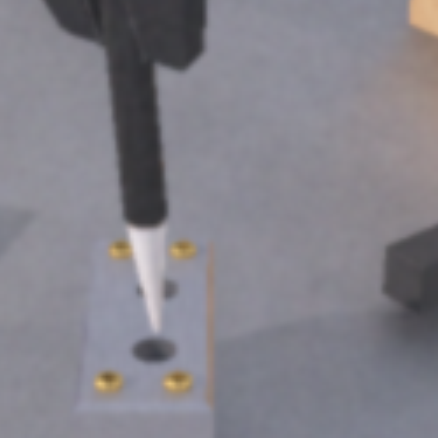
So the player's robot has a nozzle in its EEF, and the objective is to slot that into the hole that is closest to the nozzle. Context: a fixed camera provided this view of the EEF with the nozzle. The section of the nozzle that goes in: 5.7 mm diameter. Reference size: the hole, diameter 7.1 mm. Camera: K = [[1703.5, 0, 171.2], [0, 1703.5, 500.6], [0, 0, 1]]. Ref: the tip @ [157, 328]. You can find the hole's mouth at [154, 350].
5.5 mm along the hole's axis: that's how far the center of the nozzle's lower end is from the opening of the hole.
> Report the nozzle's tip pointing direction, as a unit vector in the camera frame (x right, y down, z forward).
[0.08, 0.82, 0.57]

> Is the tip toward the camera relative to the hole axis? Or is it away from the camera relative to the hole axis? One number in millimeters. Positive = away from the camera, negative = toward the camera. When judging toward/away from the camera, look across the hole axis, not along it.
-2.6

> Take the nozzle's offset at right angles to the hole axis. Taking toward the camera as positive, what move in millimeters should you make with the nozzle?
-2.6 mm

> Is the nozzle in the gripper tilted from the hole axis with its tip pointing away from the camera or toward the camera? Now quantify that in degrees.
2.8° toward

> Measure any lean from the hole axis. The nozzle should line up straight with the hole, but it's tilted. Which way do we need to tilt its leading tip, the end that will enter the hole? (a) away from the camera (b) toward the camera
a

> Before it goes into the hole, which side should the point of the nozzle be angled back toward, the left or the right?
It should be angled back toward the left.

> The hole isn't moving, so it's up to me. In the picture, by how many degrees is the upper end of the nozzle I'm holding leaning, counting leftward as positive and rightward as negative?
3.8°

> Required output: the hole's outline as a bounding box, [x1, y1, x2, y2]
[131, 337, 177, 362]

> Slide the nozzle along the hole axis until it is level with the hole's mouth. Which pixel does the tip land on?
[158, 359]

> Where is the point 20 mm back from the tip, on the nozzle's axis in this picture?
[145, 206]

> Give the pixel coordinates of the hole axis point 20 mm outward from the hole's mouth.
[151, 234]
